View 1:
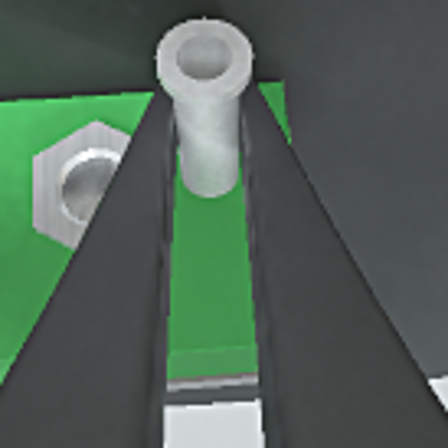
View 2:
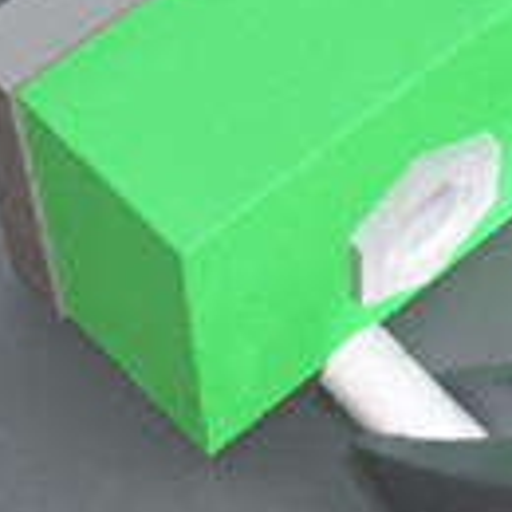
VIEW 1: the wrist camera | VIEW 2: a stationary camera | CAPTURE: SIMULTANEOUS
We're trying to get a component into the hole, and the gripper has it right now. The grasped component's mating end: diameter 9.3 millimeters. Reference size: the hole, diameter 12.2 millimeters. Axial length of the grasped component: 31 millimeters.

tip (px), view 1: (210, 171)
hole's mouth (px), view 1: (97, 188)
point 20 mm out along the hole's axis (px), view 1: (80, 139)
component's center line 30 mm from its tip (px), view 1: (204, 62)
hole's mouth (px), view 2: (430, 225)
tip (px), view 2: (350, 354)
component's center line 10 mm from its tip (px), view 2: (410, 415)
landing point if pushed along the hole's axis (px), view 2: (309, 315)
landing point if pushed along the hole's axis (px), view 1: (210, 186)
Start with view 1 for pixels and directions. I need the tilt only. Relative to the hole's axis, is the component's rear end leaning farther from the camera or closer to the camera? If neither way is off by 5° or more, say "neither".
farther
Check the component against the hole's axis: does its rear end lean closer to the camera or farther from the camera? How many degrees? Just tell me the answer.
farther, 6°
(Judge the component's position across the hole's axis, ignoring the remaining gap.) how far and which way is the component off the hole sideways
18.7 mm right
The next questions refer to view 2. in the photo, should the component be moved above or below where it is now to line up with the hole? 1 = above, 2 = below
1
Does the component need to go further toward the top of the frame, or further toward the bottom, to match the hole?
Further toward the top
